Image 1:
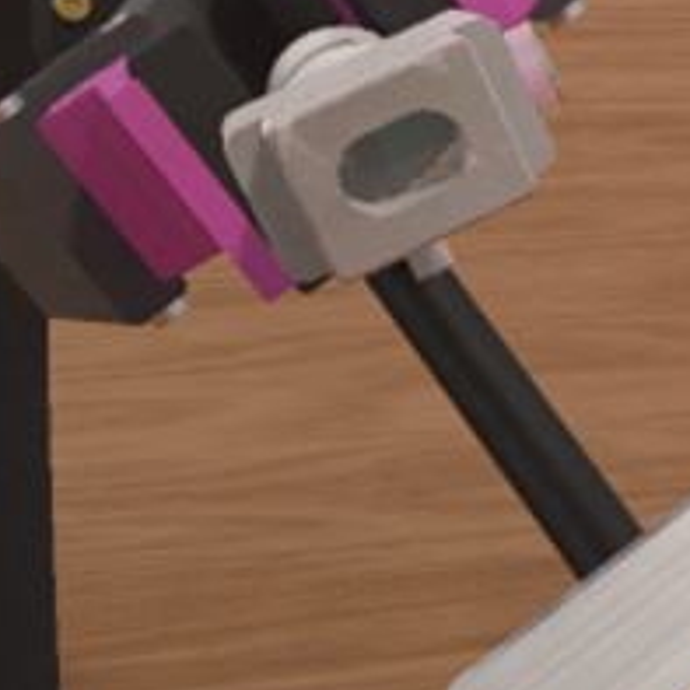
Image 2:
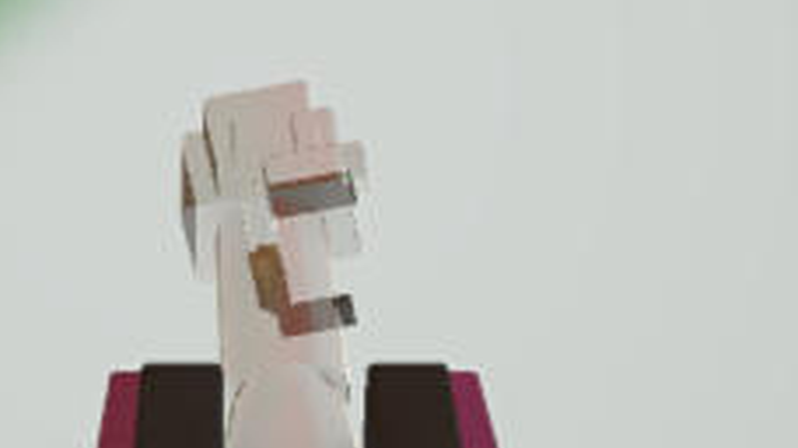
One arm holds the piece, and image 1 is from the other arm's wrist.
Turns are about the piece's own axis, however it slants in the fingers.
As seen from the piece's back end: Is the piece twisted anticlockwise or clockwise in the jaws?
anticlockwise

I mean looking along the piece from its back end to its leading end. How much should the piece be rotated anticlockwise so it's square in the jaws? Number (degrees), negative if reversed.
-11

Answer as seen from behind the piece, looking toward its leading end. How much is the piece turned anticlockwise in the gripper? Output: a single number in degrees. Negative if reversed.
+11

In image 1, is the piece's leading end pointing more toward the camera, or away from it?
toward

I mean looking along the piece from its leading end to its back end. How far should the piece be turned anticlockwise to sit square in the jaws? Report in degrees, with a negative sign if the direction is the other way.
+11
